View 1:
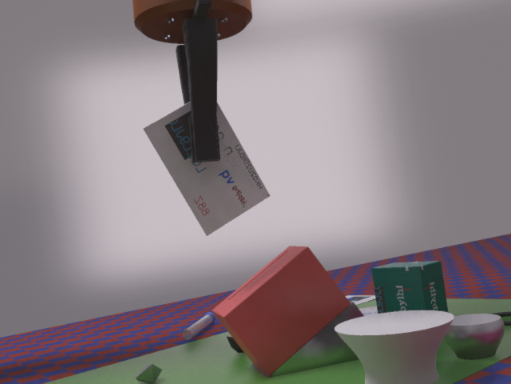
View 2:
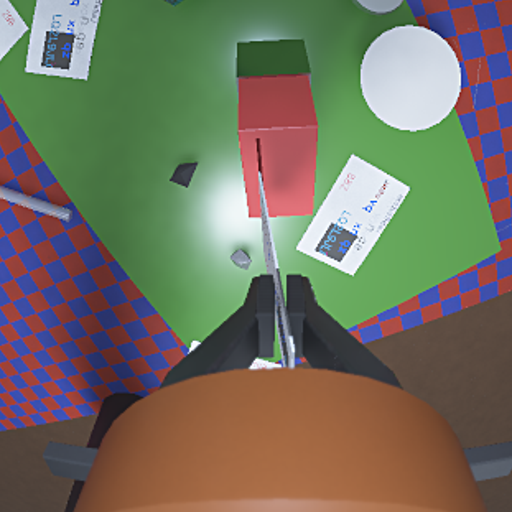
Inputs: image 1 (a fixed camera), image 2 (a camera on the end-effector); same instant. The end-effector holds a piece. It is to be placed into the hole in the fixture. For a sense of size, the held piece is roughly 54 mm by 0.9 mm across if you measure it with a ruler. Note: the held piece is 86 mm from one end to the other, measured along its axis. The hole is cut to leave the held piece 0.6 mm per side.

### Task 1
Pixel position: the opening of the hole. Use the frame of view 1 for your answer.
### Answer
(258, 274)

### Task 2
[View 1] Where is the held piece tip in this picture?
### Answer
(238, 215)

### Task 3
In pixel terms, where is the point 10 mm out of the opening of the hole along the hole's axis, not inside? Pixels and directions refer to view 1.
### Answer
(250, 263)

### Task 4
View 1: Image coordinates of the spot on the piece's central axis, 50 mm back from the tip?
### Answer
(203, 154)

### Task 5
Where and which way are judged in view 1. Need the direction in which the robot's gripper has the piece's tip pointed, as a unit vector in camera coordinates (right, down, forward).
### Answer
[0.49, 0.86, 0.17]

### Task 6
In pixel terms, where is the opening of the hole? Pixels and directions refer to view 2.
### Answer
(260, 174)

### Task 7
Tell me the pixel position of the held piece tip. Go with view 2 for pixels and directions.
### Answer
(262, 215)

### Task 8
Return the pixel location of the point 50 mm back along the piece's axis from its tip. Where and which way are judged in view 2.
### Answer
(277, 302)

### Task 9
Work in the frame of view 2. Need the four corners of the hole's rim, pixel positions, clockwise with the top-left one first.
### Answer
(256, 138), (260, 138), (265, 204), (261, 205)

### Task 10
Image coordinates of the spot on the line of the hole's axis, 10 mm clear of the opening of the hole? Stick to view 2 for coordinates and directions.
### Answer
(261, 187)

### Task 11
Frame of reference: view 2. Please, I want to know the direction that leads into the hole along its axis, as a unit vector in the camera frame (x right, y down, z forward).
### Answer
[-0.06, -0.84, 0.54]

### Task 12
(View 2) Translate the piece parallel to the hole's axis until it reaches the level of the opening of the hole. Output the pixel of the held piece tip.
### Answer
(259, 156)

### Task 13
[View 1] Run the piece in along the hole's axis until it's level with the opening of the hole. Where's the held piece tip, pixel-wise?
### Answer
(274, 262)

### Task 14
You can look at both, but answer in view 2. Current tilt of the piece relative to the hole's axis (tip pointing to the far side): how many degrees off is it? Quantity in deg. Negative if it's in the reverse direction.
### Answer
6

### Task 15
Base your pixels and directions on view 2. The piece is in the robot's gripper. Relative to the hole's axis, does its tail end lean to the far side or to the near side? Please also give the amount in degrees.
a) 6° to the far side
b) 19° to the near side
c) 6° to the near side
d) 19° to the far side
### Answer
c

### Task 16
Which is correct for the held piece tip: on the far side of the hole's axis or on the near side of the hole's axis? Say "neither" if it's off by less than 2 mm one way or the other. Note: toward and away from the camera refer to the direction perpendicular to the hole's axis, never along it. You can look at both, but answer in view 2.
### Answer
Near side

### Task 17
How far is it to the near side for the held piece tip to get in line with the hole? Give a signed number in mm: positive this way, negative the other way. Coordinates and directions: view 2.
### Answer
-14.5

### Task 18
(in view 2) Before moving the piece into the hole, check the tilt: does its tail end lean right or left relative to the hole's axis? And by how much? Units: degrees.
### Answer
Right, 6°

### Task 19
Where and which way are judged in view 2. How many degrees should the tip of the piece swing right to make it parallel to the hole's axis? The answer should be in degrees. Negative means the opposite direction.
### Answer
6

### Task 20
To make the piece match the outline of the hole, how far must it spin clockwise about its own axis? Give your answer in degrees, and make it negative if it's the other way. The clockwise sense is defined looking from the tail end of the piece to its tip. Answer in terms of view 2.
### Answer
-1

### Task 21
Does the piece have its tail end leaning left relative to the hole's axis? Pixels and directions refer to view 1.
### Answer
No

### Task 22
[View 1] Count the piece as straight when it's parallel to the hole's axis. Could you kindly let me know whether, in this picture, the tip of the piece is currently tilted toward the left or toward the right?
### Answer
The tip is tilted toward the left.

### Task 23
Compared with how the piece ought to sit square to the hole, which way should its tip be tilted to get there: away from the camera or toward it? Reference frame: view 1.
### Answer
Toward it
